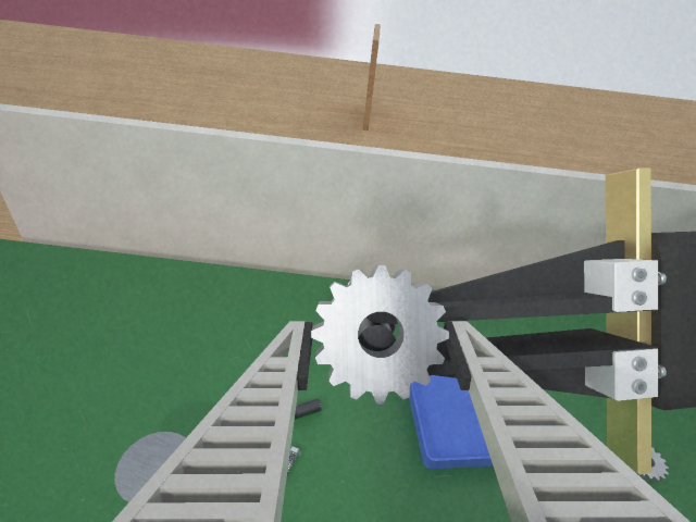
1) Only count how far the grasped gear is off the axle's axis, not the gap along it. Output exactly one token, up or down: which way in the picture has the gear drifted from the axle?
up
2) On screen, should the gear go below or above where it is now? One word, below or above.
below
